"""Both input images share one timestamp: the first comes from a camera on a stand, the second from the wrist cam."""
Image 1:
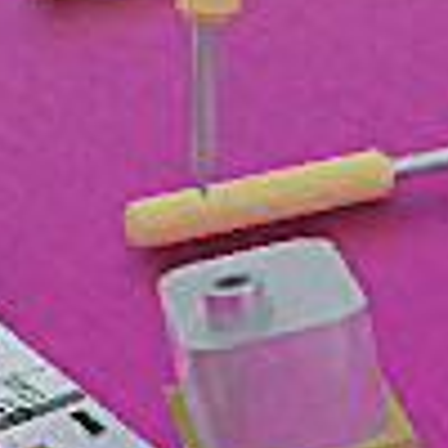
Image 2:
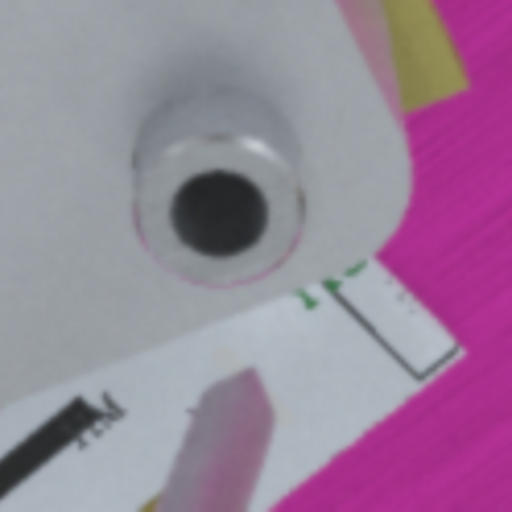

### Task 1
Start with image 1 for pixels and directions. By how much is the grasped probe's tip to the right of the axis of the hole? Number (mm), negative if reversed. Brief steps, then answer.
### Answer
Tip at (203, 196), hole at (232, 281)
Gap along the axis ≈ 15.4 mm
Pushed straight in, it lands at (223, 285)
Its miss has a component of 10.3 px to the left
Scale that way ≈ 6.22 px/mm
Offset = 10.3 / 6.22 = 1.7 mm
Answer: -1.7

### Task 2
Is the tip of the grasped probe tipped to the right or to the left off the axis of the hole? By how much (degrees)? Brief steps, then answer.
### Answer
Tip at (203, 196)
30 mm back along its center line: (208, 10)
If it were straight, that would be at (164, 17)
The difference has a component of 44.5 px to the right
At about 6.4 px/mm, that's 44.5 / 6.4 = 7.0 mm
Its rear end leans asin(7.0 / 30) = 13° that way, so its tip points to the left
Answer: 13° left

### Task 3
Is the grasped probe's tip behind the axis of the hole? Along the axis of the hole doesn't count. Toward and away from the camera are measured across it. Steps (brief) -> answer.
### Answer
Image 1: tip at (203, 196), hole at (232, 281)
Image 2: tip at (252, 371), hole at (219, 214)
Let g be the gap along the axis, d the offset away from image 1's camera, and s the offset to the right in image 1
s ≈ -1.7 mm
In image 1 it looks 14.3 mm out along the axis: 0.95 g + 0.32 d = 14.3
In image 2 it looks 1.5 mm across the axis (right is positive): -0.95 d - 0.32 s = 1.5
Solving: g = 15.4 mm, d = -1.0 mm
Answer: no

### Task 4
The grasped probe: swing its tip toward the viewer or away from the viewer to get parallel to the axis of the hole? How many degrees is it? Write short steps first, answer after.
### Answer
If it were straight, the grasped probe would be seen about 73° from end-on
It's seen about 79° from end-on
Its rear end leans 79 - 73 = 6° away from the viewer, so its tip points toward the viewer
Answer: 6° away
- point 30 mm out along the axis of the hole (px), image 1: (194, 106)
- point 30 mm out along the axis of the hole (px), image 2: (231, 509)
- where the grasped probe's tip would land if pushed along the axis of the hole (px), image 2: (244, 231)
